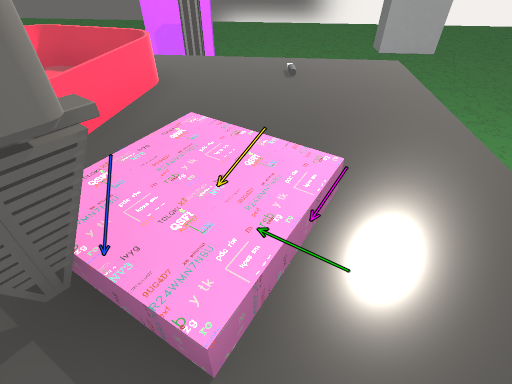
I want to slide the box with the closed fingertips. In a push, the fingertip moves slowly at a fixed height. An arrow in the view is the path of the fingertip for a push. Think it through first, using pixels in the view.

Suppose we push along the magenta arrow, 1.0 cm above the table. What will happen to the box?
Center of mass: (198, 197)
Path: (346, 167) to (311, 219)
Looking along the push, its line passes 6.8 cm left of the center of mass.
Pushing on the left turns it clockwise.
Answer: It slides, and turns clockwise by about 25° (seen from above).
